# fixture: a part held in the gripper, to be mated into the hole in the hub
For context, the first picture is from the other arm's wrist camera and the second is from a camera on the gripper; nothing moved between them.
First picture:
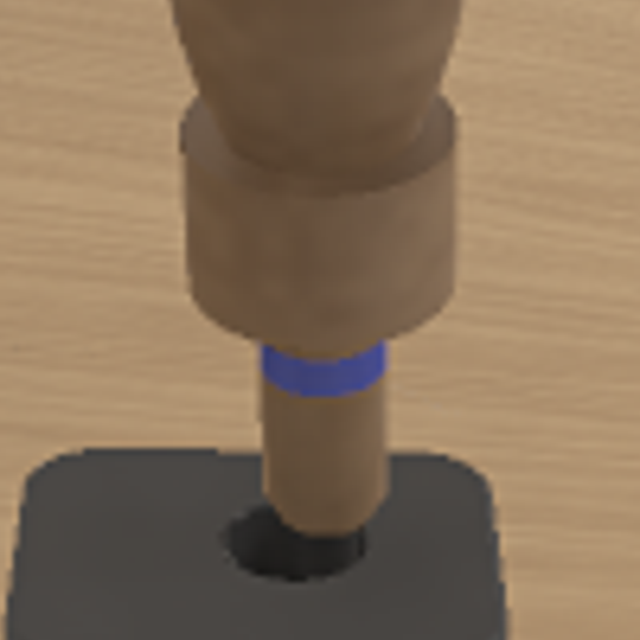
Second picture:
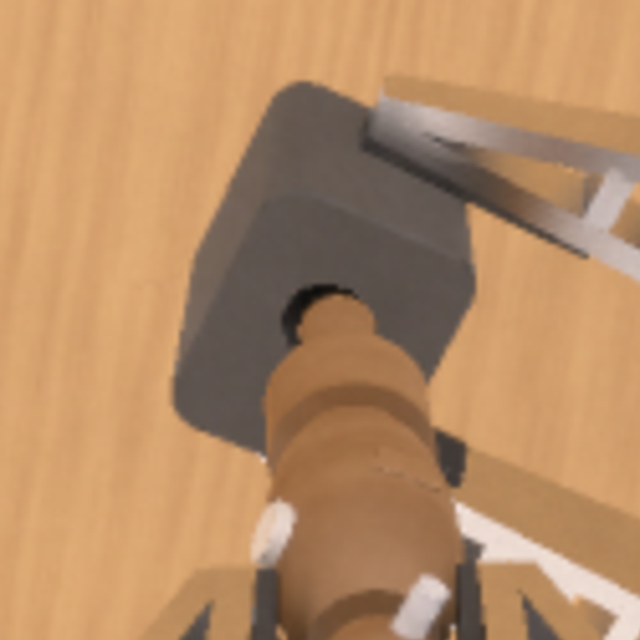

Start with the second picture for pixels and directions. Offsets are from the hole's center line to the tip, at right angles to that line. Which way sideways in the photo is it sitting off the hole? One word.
right

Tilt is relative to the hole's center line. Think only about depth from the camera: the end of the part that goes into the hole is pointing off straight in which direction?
Toward the camera

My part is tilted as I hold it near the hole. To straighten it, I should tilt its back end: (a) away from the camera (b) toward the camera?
b

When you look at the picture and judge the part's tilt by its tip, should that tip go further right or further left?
The tip should go further right.

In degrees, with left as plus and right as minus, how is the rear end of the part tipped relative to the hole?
-3.5°

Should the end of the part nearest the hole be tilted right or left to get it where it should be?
right

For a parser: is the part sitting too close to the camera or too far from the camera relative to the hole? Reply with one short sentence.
It is too close to the camera.

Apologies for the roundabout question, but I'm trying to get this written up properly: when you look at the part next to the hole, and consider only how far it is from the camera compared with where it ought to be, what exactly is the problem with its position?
It's too close to the camera

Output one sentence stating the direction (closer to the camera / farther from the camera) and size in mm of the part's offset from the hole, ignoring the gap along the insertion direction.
The part is 1.5 mm closer to the camera.
